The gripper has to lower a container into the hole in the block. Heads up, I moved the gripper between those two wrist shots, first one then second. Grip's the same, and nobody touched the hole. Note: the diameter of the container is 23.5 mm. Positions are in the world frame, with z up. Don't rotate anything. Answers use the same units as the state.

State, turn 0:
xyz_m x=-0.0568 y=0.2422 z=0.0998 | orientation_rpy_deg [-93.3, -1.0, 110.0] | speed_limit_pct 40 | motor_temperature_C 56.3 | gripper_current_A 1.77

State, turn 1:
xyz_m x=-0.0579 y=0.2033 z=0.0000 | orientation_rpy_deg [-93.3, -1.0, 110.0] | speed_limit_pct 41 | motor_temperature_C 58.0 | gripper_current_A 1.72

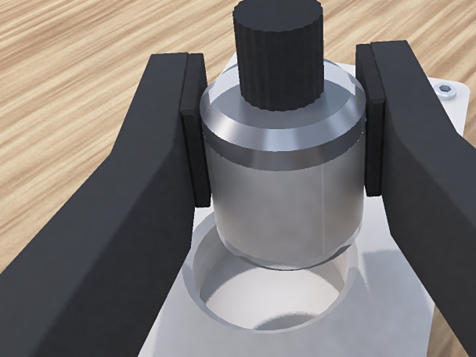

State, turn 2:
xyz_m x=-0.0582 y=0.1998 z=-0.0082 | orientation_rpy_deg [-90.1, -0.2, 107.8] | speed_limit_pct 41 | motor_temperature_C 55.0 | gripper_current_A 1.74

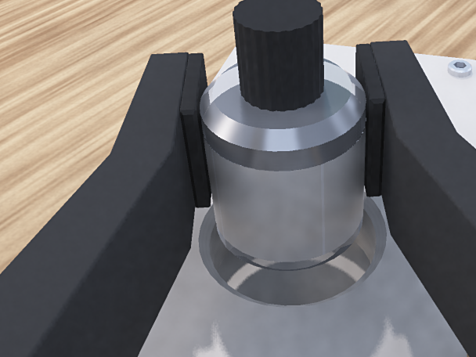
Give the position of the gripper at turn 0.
x=-0.0568 y=0.2422 z=0.0998
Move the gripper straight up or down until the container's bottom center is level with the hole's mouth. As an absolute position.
x=-0.0582 y=0.1998 z=-0.0084
